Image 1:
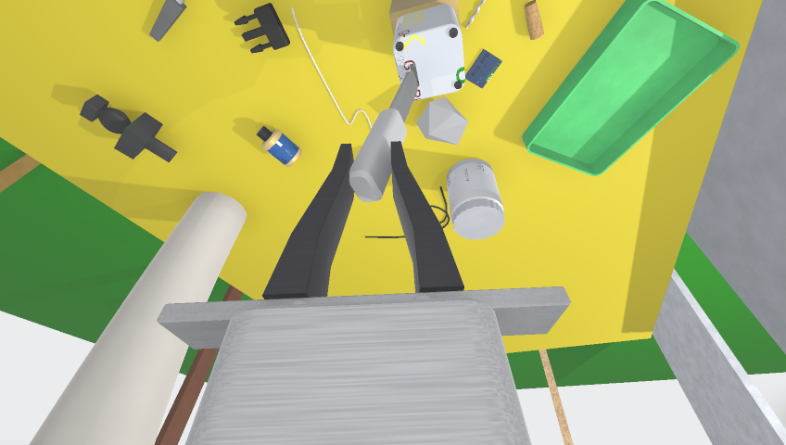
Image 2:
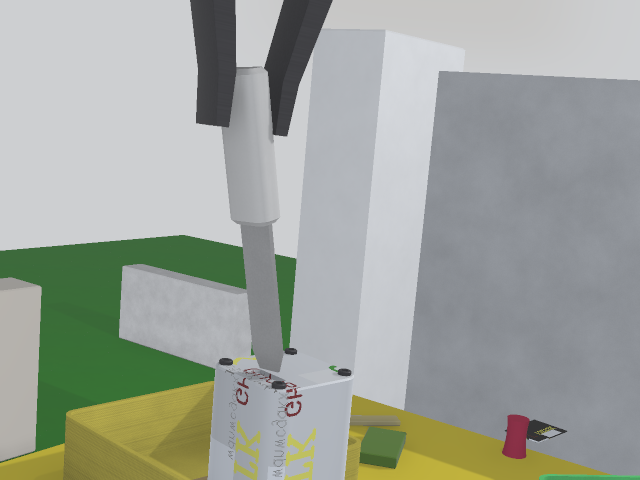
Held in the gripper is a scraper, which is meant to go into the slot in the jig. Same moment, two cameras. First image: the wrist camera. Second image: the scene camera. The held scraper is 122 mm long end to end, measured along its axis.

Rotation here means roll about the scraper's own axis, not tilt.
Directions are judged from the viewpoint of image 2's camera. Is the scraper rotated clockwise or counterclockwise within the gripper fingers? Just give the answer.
Counterclockwise

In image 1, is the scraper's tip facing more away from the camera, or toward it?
Away

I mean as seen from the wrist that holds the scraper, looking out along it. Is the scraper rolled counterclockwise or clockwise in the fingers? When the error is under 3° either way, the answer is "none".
Counterclockwise

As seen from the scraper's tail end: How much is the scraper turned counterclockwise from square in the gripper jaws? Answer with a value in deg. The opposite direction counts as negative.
22.7

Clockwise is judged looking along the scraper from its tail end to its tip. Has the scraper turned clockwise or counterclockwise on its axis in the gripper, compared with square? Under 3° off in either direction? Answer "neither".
Counterclockwise
